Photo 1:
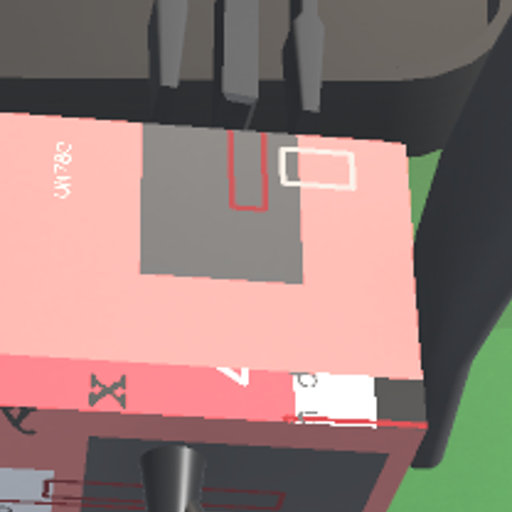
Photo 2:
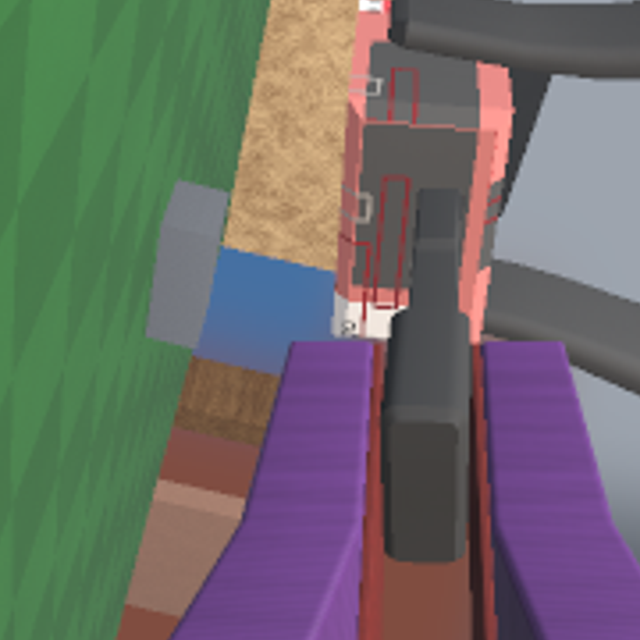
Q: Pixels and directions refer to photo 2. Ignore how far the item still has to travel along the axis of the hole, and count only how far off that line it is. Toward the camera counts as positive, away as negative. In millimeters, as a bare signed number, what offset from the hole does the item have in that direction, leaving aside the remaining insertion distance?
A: 5.9

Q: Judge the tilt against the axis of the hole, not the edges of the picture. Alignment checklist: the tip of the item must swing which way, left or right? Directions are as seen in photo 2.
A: left

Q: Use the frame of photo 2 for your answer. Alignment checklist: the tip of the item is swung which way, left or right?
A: right

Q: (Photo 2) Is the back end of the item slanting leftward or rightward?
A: It slants leftward.

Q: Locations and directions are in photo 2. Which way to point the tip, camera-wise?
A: Toward the camera.

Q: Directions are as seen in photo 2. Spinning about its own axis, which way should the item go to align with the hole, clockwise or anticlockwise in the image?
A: It should go clockwise.
